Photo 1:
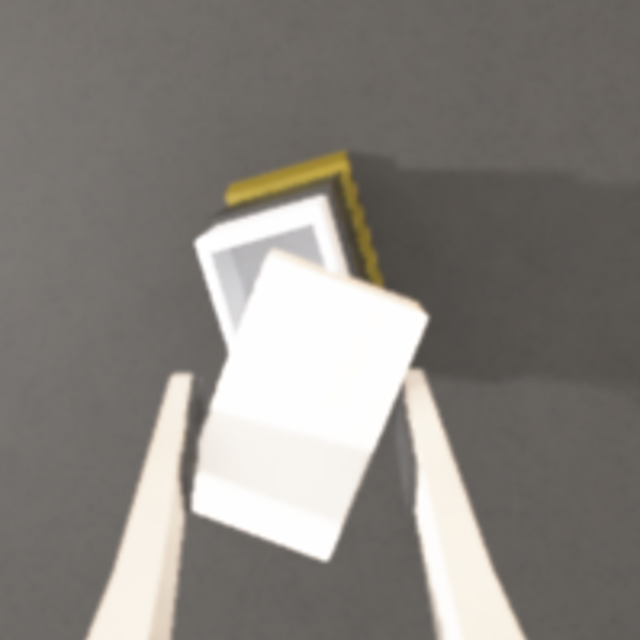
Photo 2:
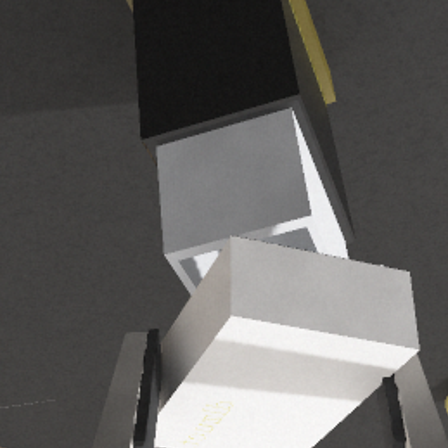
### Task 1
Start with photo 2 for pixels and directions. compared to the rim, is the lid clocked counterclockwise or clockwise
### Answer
clockwise
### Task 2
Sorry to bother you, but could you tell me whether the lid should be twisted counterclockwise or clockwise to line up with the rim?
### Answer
Counterclockwise
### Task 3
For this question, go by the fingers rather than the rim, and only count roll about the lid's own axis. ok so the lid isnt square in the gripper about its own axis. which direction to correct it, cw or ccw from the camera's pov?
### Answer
ccw
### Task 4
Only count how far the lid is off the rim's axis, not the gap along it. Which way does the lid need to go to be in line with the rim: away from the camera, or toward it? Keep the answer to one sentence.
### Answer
It needs to go away from the camera.
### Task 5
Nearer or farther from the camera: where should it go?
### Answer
farther
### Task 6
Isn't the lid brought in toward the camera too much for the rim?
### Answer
Yes
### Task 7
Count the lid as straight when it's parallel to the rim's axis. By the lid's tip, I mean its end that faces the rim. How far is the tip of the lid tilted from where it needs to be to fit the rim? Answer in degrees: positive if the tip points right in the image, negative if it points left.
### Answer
+6°
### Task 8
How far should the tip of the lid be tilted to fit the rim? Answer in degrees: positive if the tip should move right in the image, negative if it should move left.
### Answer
-6°
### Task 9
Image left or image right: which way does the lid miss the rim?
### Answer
Image left
